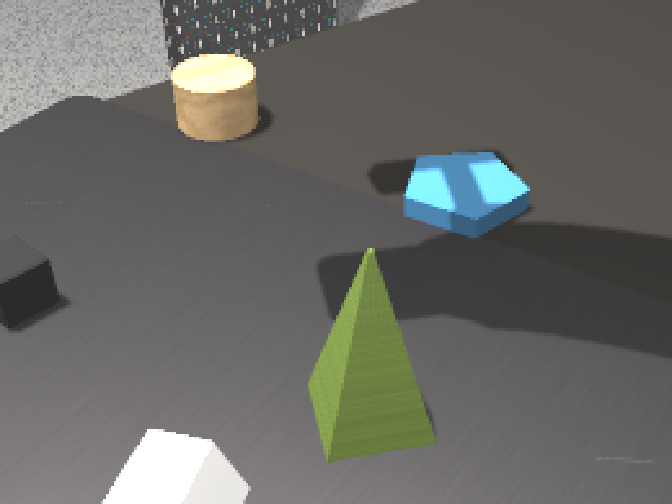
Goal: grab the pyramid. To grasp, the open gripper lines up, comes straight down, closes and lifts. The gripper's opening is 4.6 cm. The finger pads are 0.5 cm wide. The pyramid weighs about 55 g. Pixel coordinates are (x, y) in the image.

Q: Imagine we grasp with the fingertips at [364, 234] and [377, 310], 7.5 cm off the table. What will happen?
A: It's held firmly, and lifts cleanly.
